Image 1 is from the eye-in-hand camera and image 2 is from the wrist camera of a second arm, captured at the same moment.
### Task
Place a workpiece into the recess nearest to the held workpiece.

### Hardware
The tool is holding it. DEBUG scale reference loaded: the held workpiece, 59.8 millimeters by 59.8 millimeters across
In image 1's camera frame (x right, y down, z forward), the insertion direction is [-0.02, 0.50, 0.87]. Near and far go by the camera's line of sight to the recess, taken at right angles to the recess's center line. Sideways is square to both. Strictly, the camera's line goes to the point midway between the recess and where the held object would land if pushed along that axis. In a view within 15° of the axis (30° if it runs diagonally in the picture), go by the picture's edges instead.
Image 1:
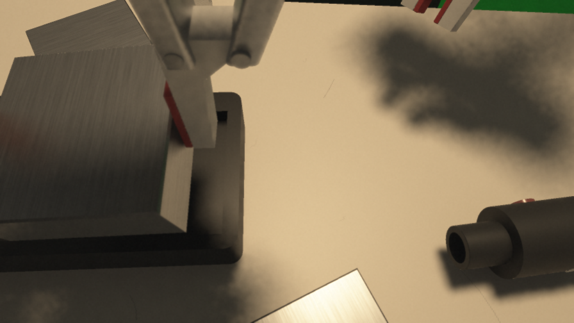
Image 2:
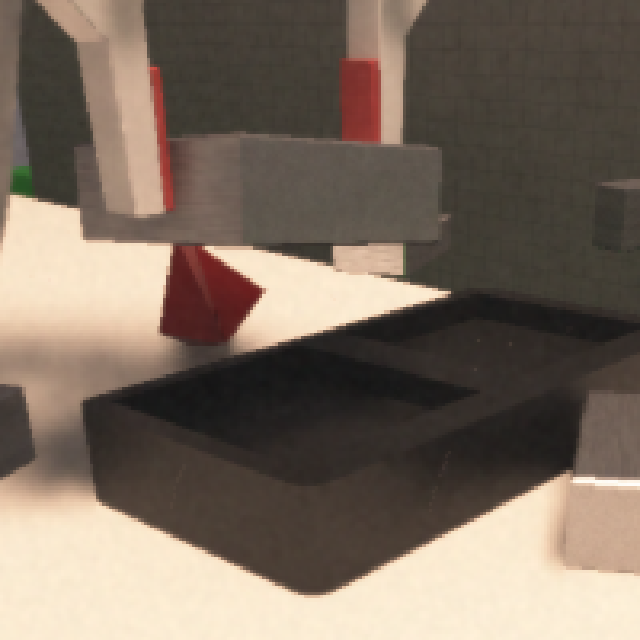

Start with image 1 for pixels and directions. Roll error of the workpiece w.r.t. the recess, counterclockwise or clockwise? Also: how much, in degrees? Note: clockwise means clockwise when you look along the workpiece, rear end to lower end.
Clockwise, 1°
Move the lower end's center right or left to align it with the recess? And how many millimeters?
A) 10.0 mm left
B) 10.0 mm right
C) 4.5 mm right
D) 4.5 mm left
B
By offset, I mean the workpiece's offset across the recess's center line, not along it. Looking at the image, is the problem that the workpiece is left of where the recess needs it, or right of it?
It's left of it.
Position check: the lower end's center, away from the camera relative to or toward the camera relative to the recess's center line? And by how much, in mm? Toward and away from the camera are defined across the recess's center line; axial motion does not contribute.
Toward, 8.6 mm
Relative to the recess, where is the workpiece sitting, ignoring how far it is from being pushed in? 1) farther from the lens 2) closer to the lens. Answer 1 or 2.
2
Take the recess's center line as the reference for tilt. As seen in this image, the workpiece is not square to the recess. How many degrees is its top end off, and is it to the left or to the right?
9 degrees, to the left
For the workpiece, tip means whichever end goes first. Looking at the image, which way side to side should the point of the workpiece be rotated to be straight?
Left
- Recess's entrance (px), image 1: (154, 168)
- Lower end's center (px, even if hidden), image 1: (113, 154)
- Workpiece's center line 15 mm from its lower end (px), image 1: (88, 134)
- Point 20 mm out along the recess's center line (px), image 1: (140, 145)
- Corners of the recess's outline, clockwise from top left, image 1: (97, 113), (227, 110), (221, 233), (64, 238)
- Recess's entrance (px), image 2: (296, 396)
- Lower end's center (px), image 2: (261, 242)
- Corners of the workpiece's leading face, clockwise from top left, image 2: (86, 241), (274, 238), (434, 243), (243, 248)
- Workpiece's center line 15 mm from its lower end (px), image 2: (259, 174)
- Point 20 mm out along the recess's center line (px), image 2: (292, 313)
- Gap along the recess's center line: 34.2 mm
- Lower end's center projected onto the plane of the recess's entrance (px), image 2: (270, 382)
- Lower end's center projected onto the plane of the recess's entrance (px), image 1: (143, 194)
